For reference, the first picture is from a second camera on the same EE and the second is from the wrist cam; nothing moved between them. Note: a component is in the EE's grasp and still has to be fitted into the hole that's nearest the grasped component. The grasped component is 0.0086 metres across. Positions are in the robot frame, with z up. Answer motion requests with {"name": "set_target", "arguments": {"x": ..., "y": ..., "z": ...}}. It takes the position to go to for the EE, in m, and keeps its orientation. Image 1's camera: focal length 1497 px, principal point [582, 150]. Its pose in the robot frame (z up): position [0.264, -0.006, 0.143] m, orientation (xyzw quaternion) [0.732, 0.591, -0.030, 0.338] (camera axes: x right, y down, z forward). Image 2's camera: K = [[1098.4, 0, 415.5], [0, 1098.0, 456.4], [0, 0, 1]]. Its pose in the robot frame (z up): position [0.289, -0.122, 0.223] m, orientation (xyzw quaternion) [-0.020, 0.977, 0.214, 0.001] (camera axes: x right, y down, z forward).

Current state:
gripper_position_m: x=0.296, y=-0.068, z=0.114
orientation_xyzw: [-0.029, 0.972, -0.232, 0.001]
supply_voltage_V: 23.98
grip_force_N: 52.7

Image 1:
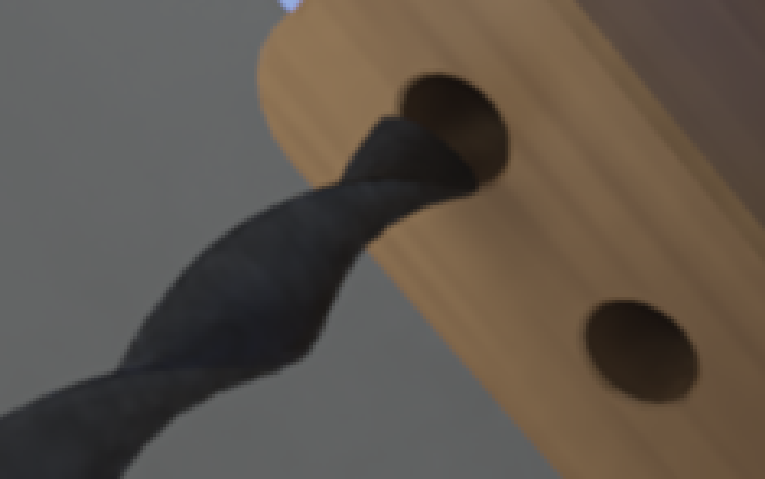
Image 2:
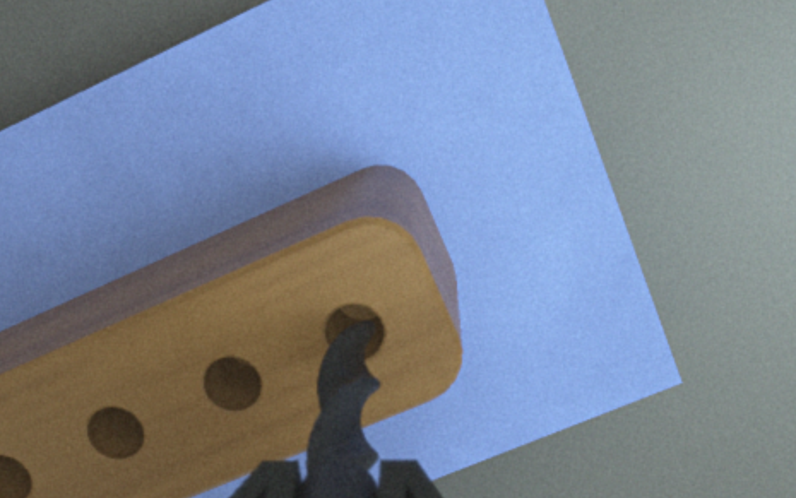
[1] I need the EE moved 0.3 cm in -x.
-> {"name": "set_target", "arguments": {"x": 0.293, "y": -0.068, "z": 0.114}}
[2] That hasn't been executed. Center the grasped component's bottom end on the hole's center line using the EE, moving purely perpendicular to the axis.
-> {"name": "set_target", "arguments": {"x": 0.296, "y": -0.068, "z": 0.114}}
